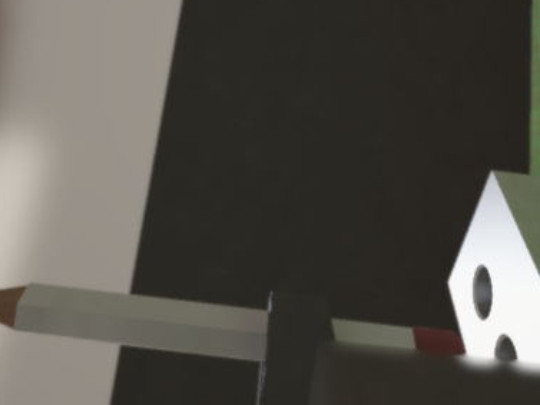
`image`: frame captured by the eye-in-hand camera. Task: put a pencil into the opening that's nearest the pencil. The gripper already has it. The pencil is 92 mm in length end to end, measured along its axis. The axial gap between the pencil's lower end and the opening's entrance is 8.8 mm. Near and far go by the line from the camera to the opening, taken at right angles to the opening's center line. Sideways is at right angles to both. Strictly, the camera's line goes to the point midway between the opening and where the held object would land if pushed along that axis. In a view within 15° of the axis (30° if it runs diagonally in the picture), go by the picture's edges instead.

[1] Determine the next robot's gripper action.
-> It's lined up and straight, so slide it straight in.
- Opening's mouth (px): (506, 367)
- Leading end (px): (458, 359)
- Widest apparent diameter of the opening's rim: 63 px
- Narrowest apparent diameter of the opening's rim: 23 px
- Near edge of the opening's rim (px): (518, 368)
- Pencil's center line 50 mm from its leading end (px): (185, 326)
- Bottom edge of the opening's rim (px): (508, 399)
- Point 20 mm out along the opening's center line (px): (397, 354)
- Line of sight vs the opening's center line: 66 degrees
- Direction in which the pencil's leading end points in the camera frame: [0.99, 0.13, 0.02]
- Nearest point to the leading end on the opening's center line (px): (458, 361)
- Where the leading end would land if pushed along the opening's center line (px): (506, 364)
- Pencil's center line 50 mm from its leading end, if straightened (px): (185, 326)
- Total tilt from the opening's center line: 0 degrees
